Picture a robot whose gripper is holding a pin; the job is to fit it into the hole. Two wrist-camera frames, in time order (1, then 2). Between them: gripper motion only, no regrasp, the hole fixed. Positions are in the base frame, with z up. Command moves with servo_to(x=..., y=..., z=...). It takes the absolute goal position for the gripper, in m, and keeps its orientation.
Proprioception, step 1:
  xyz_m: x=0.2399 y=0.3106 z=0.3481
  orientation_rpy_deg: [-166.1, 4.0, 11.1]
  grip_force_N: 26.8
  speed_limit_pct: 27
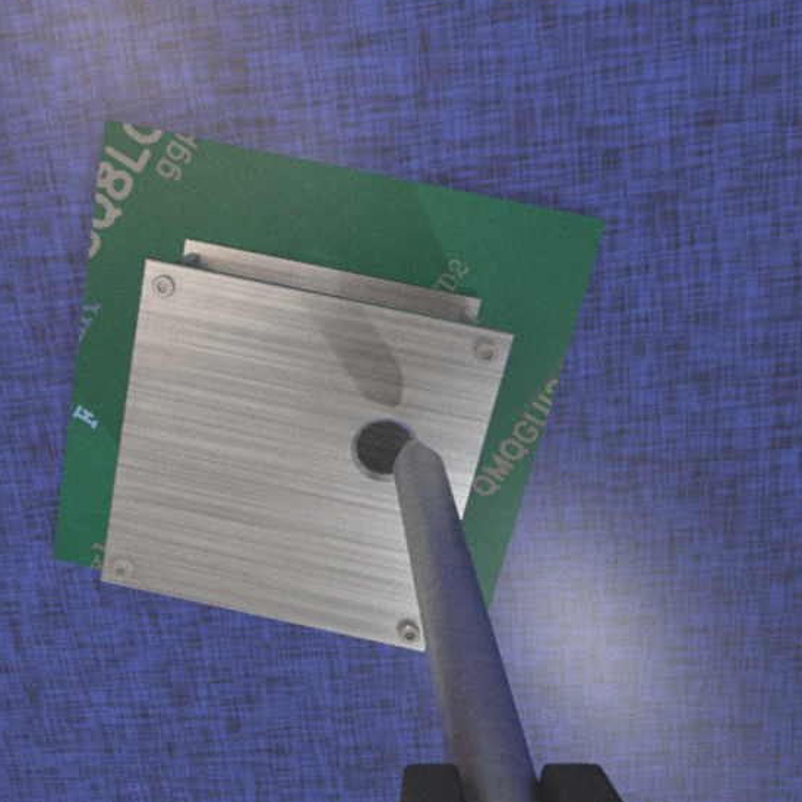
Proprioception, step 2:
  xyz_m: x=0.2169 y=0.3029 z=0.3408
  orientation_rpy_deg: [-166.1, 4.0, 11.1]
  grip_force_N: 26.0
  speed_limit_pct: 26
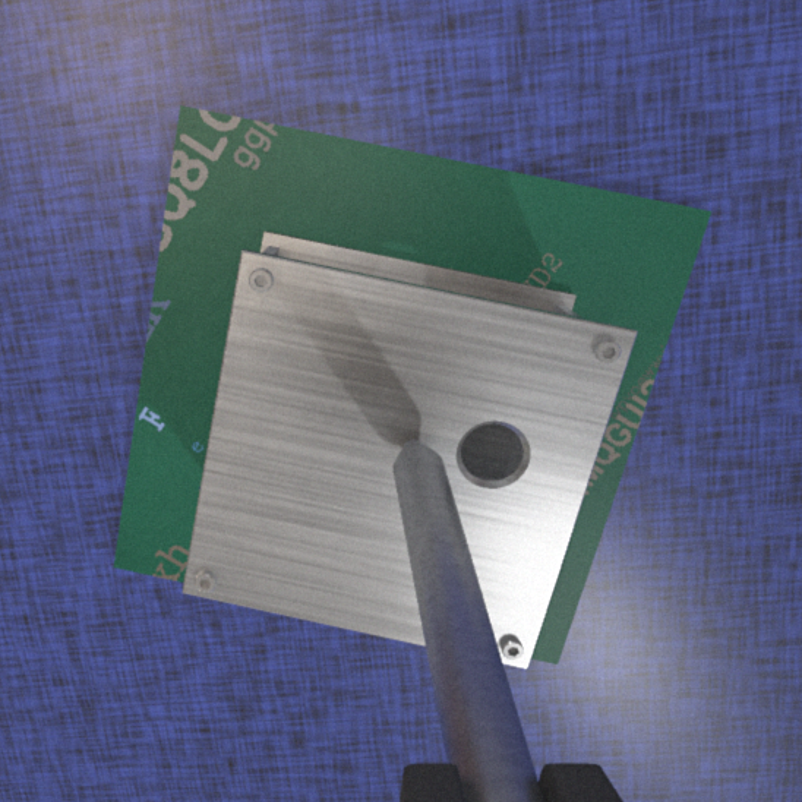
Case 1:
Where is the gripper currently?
x=0.2169 y=0.3029 z=0.3408
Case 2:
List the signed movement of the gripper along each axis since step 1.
x=-0.0230 y=-0.0077 z=-0.0073
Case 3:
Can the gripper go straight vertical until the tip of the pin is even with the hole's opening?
servo_to(x=0.2169, y=0.3029, z=0.3390)
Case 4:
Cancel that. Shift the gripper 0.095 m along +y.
servo_to(x=0.2169, y=0.3979, z=0.3408)
